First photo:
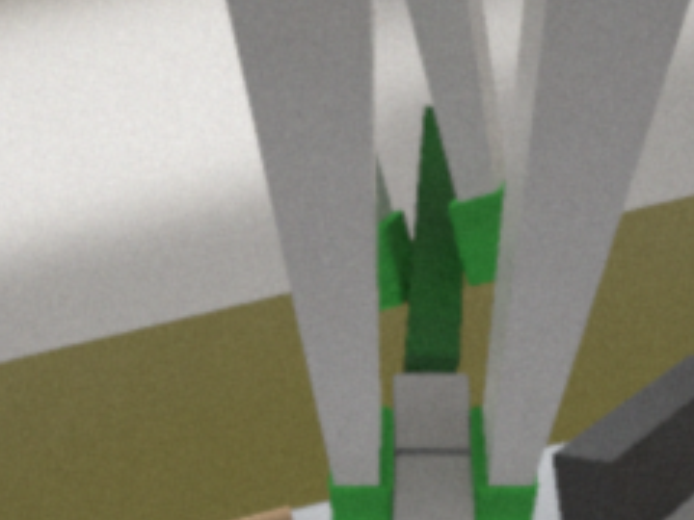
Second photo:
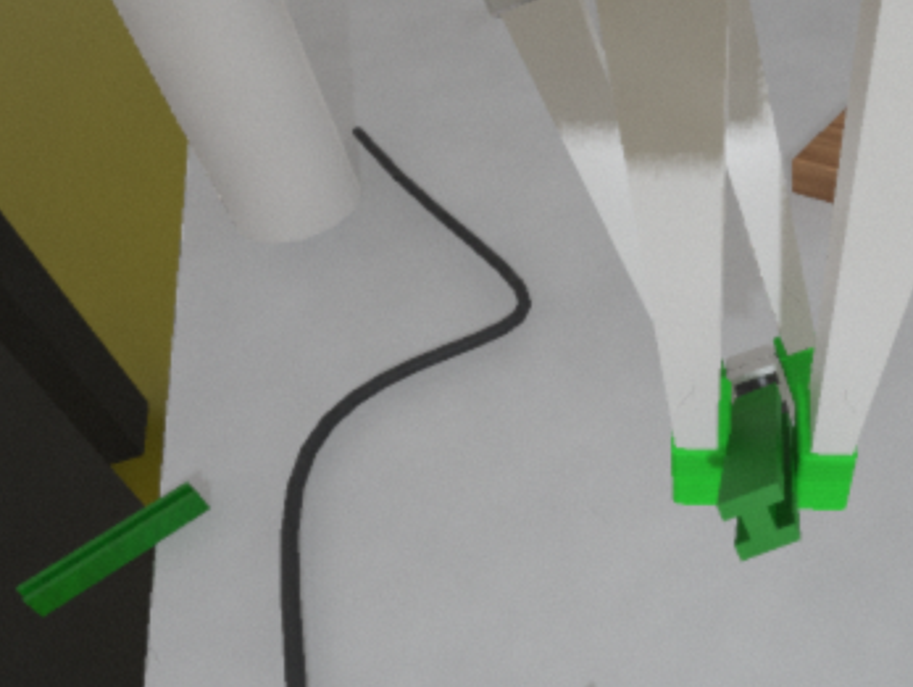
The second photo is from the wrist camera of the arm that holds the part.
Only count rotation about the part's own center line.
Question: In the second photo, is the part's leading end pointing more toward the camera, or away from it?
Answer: Away
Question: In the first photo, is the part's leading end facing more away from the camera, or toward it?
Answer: Toward
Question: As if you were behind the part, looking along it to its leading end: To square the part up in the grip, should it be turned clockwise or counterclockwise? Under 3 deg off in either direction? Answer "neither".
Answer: Clockwise
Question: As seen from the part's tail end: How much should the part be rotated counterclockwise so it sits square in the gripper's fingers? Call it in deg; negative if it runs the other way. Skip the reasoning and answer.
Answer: -24.9
